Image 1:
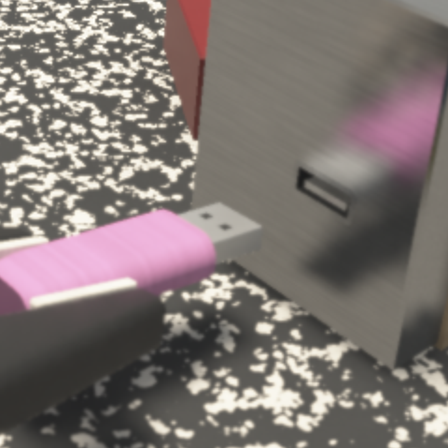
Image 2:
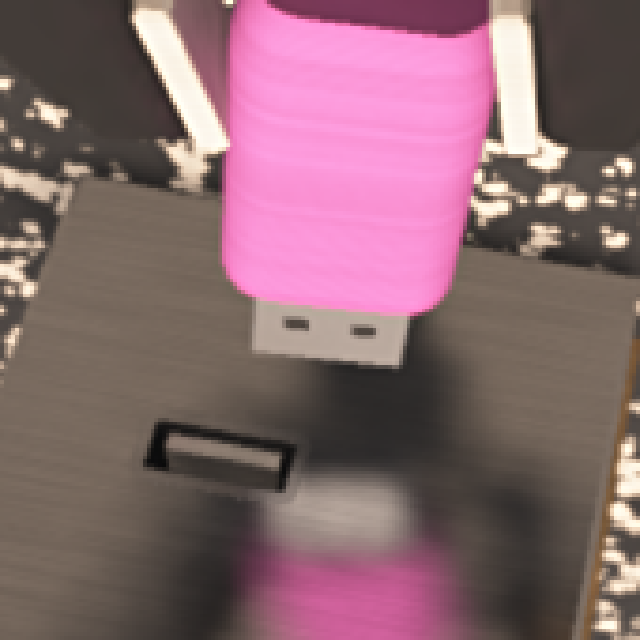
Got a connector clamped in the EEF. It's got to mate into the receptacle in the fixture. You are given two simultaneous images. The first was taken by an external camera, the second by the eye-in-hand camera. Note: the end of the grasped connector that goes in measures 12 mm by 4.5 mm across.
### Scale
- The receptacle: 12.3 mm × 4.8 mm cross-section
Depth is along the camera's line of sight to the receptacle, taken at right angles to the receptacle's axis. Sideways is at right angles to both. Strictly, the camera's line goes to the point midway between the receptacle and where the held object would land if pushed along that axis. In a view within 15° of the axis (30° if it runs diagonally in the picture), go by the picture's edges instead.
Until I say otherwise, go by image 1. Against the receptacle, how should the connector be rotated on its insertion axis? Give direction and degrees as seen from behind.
Clockwise 8°
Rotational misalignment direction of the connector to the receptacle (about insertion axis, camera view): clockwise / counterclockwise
counterclockwise
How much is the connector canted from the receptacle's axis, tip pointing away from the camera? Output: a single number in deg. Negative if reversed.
-3
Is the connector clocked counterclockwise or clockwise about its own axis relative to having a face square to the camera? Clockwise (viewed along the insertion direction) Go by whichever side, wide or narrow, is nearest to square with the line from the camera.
clockwise
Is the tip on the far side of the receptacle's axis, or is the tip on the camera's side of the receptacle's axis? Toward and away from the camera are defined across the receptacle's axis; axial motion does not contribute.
far side
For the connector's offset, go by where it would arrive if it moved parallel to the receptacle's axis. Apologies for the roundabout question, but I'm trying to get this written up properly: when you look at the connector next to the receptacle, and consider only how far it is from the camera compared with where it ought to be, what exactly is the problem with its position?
It's too far from the camera
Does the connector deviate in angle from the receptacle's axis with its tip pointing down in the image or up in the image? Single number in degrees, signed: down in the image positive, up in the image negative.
5
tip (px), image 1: [240, 225]
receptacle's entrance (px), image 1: [322, 192]
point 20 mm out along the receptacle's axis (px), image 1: [241, 228]
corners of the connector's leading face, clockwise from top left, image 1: [219, 201], [263, 225], [262, 249], [218, 224]
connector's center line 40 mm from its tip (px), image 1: [43, 288]
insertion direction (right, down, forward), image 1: [0.75, -0.24, 0.62]
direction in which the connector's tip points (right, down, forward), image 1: [0.81, -0.17, 0.57]
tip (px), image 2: [328, 335]
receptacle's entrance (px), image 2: [220, 456]
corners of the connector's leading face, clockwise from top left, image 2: [257, 303], [404, 319], [399, 368], [251, 352]
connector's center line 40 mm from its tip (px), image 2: [367, 47]
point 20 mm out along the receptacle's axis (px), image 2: [202, 335]
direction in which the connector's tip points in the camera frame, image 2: [-0.18, 0.51, 0.84]
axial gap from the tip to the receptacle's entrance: 12 mm
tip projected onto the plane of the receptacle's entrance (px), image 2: [331, 404]
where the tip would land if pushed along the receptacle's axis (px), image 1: [285, 205]
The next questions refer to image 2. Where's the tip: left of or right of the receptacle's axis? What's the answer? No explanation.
right
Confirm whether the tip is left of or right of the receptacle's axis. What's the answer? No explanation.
right
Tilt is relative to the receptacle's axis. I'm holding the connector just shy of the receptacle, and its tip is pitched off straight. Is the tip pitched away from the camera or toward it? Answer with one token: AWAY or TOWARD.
AWAY
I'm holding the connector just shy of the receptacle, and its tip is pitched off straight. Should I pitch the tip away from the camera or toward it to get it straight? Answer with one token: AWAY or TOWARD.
TOWARD
